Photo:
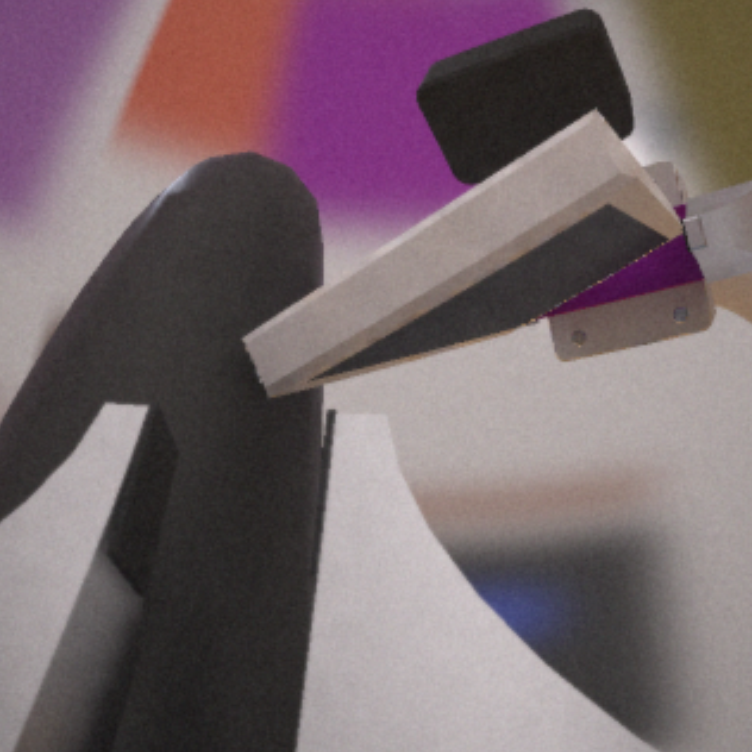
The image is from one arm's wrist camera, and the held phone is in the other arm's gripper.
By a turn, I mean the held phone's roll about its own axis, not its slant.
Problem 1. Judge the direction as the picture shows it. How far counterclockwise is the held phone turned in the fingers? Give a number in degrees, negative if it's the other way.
+16
